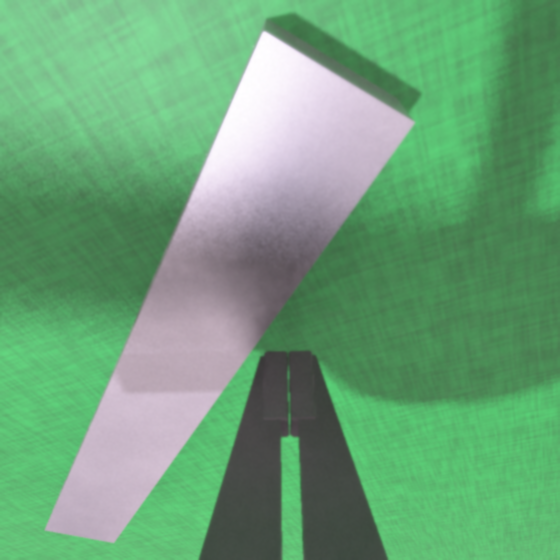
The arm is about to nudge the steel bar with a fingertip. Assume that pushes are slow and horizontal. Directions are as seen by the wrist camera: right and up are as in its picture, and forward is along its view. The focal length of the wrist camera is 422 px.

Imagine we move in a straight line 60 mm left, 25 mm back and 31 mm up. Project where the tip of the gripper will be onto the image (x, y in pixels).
(36, 246)

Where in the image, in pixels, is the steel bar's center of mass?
(158, 390)

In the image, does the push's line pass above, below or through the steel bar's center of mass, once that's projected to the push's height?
Above it

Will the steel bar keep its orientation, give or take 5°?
No
